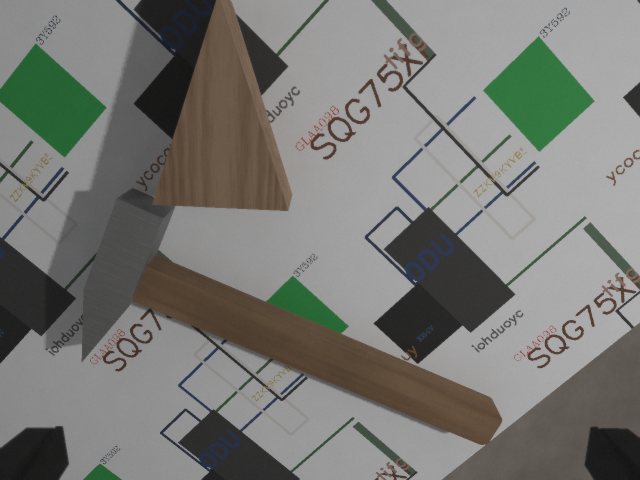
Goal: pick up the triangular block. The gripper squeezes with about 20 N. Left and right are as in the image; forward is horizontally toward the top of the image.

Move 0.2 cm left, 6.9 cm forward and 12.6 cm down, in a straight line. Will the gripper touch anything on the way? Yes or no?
No
